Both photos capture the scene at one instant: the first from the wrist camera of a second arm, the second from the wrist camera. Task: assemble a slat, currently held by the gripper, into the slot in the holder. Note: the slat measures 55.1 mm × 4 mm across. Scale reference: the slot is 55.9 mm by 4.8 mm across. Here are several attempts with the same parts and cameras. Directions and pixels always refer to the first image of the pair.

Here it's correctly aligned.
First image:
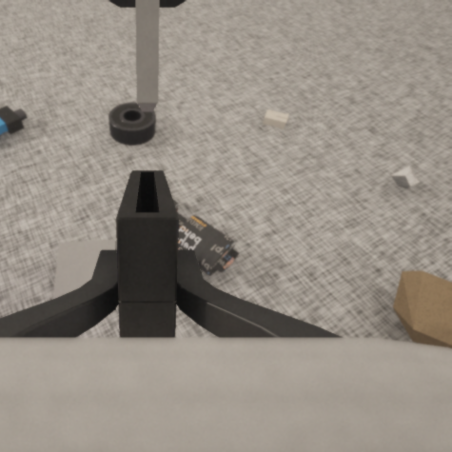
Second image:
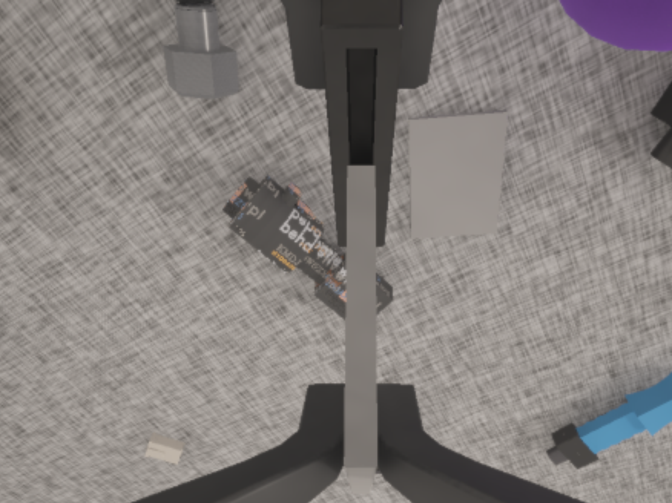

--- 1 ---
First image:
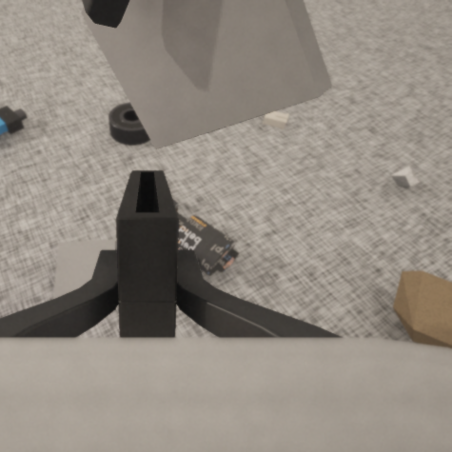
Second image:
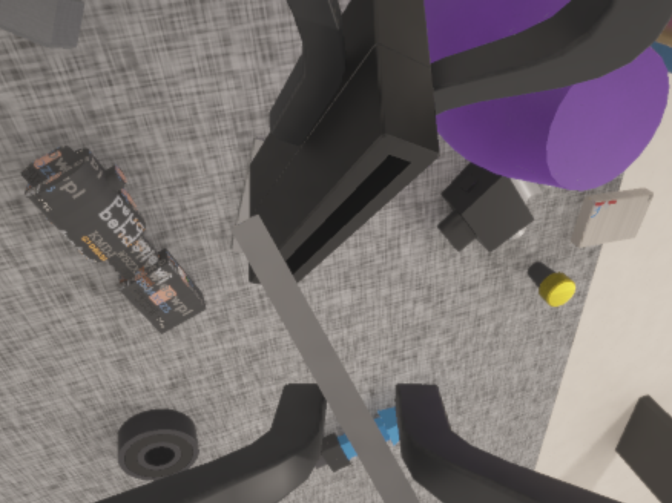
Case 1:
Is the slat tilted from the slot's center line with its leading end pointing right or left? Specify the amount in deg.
right, 29.3°

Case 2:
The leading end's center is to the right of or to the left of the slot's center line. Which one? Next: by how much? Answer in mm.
right, 18 mm

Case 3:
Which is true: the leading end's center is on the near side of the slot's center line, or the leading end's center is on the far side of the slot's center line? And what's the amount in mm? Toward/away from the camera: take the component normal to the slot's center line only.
near side, 7 mm

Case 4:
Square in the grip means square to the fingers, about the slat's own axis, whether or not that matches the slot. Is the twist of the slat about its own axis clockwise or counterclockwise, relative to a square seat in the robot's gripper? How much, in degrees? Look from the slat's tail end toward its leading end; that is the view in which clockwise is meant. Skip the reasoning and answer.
clockwise, 4.3°

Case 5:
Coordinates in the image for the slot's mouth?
(147, 186)

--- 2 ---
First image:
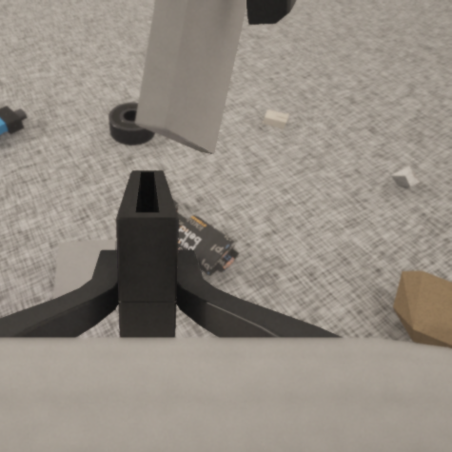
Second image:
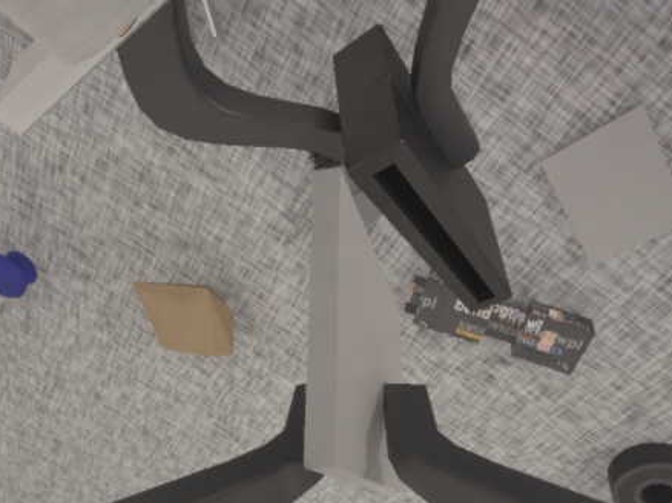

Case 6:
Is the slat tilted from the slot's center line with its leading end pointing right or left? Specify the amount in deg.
left, 9.9°

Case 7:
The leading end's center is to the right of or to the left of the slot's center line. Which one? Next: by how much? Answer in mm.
right, 10 mm

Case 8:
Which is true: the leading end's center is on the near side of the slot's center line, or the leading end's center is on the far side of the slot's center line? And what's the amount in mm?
near side, 21 mm

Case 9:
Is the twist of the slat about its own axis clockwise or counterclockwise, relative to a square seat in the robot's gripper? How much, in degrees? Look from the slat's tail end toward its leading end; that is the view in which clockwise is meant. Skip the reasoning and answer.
counterclockwise, 13.2°

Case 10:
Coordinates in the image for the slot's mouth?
(147, 186)

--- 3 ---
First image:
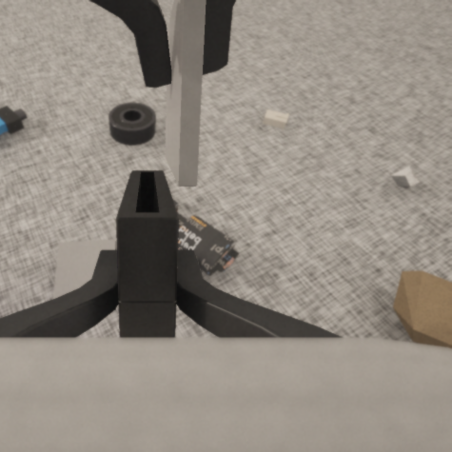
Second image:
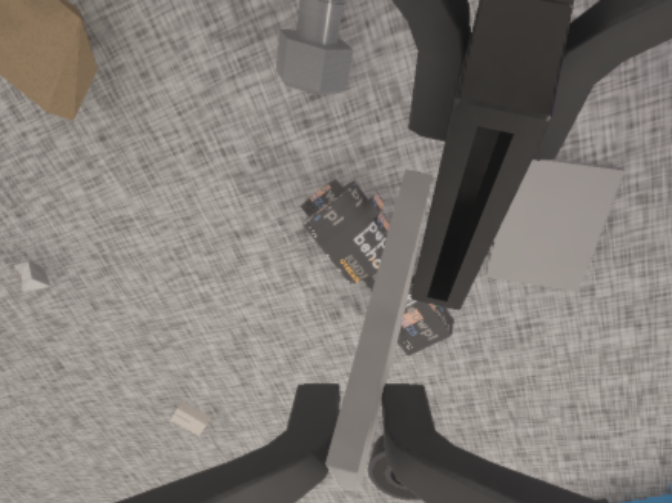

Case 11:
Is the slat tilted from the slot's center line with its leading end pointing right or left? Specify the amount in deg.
0.0°

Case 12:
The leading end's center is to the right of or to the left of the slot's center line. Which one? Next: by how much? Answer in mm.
right, 8 mm

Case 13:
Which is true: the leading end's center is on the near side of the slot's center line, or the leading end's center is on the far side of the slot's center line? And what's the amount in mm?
far side, 6 mm

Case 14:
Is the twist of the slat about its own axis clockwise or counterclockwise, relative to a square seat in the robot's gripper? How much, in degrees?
counterclockwise, 0.2°

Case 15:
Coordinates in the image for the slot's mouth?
(147, 186)

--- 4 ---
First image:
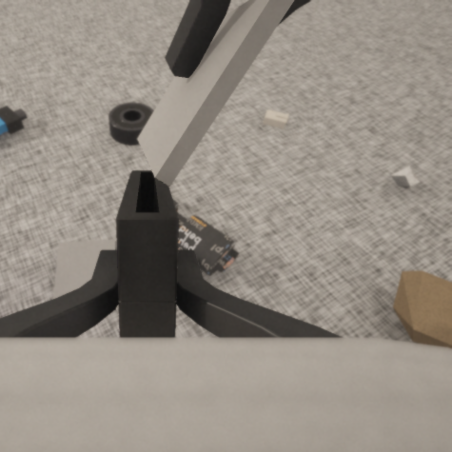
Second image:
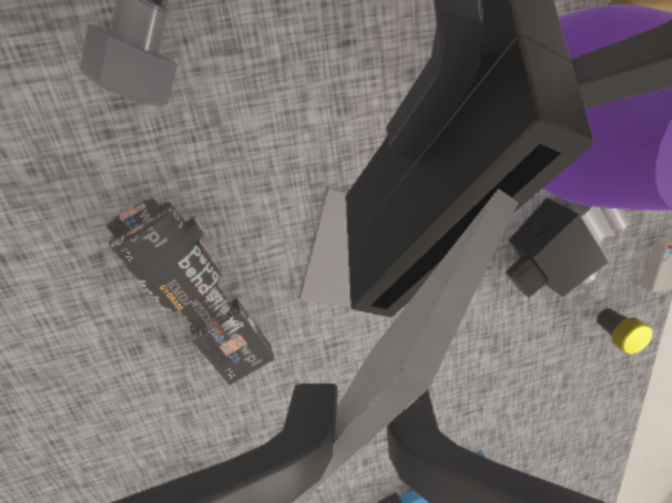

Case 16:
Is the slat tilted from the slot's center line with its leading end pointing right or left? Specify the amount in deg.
left, 32.3°

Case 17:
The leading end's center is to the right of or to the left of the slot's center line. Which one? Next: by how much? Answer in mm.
0 mm

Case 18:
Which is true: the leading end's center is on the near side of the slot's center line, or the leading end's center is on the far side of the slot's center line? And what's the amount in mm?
far side, 6 mm

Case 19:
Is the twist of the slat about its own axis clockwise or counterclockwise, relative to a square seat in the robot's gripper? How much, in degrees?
clockwise, 23.6°

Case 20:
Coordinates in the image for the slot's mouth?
(147, 186)

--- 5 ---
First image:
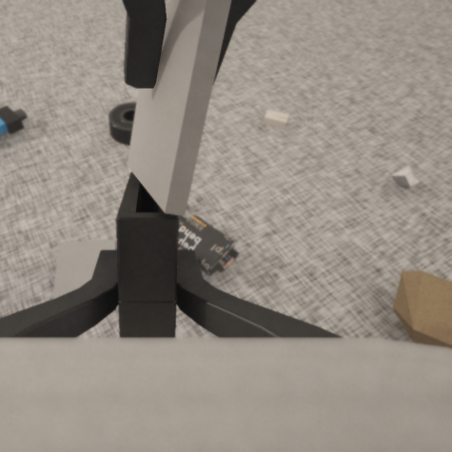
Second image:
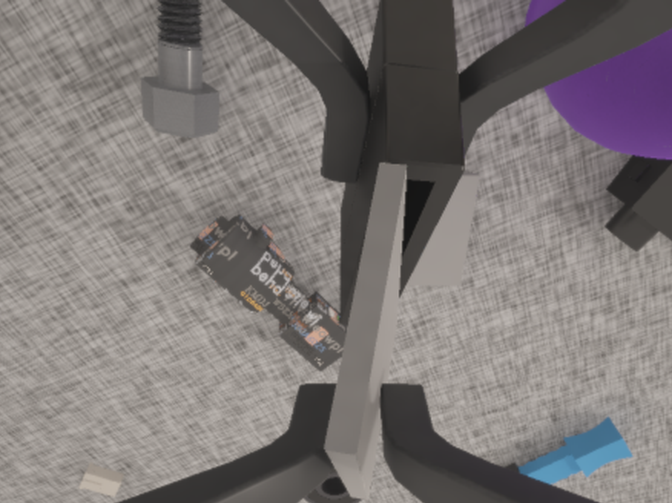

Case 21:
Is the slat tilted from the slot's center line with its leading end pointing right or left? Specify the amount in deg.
left, 9.8°

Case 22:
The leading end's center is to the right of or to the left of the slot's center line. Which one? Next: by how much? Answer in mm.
0 mm

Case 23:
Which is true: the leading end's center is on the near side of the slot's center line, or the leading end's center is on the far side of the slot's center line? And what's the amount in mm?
near side, 5 mm

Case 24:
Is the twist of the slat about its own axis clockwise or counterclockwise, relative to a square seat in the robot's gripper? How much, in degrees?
counterclockwise, 2.3°

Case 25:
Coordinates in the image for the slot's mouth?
(147, 186)
